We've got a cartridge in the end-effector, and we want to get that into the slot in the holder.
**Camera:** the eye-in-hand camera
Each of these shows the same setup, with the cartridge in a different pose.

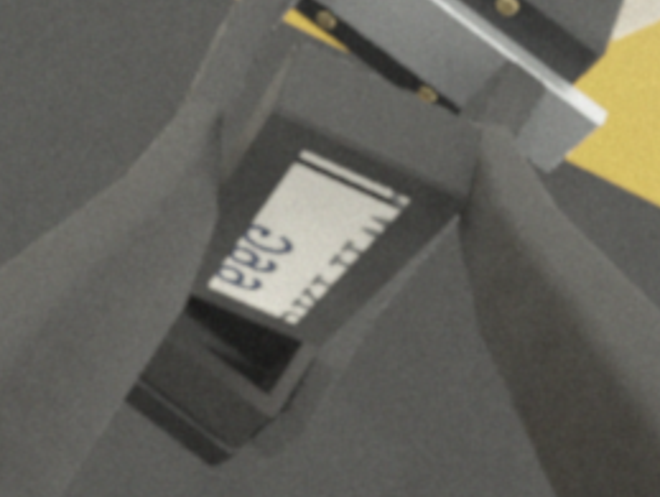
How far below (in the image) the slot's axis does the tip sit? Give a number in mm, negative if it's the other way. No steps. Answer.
-2

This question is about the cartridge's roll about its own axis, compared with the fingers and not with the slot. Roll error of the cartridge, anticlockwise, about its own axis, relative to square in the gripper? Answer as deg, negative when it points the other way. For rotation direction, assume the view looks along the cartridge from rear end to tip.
-11

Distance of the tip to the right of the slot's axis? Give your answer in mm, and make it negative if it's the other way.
+1

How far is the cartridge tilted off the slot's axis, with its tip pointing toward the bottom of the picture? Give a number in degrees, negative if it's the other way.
+3

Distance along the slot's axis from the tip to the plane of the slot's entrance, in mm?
11 mm

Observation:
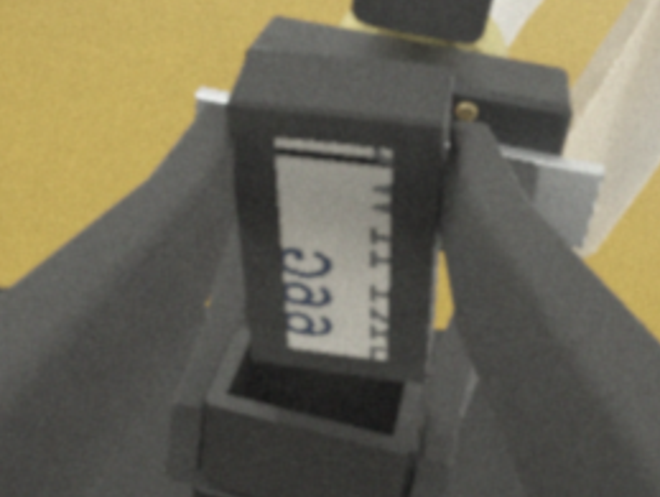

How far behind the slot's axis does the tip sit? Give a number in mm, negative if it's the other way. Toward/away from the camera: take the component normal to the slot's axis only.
-1

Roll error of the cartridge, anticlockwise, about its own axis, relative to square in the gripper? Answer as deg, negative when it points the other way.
-7

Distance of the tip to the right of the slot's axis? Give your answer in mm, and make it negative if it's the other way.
+3

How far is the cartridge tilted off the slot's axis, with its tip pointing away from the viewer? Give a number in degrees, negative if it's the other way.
+8

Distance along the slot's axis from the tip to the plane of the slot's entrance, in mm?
11 mm

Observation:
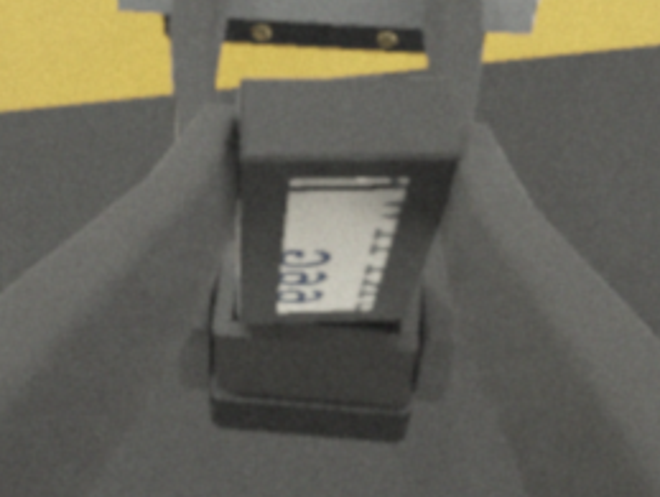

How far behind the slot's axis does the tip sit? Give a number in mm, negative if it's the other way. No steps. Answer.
0

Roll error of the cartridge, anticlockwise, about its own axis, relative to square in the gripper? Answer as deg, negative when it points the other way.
+8

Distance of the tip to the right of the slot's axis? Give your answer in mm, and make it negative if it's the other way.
0

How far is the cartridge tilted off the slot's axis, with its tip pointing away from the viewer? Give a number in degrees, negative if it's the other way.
+8

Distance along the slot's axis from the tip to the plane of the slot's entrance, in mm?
2 mm

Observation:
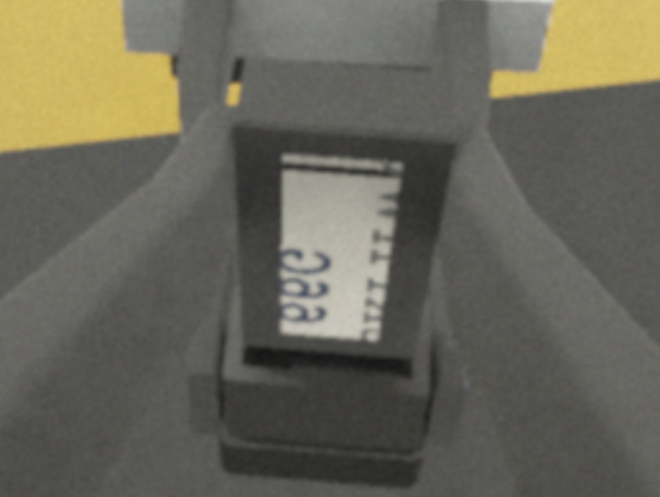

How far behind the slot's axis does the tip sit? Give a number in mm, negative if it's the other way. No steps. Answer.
0

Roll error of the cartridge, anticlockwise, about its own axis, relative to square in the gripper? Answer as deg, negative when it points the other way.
0

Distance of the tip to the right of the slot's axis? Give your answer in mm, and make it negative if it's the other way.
0

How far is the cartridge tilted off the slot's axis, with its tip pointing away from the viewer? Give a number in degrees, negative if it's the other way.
0

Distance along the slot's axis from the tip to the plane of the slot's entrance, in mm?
5 mm

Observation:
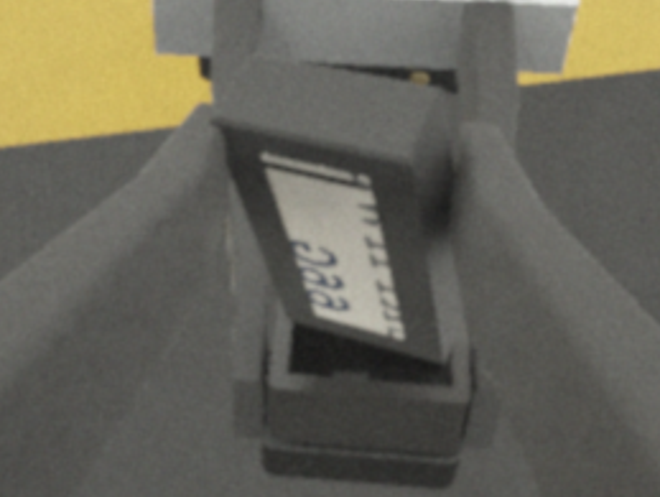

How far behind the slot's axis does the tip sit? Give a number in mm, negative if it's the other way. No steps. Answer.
0

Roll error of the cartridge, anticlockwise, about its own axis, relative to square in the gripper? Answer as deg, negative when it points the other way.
-18

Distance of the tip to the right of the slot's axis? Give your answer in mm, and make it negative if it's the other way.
0

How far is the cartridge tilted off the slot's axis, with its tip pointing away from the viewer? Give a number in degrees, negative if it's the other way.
+4

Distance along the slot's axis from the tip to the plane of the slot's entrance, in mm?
11 mm
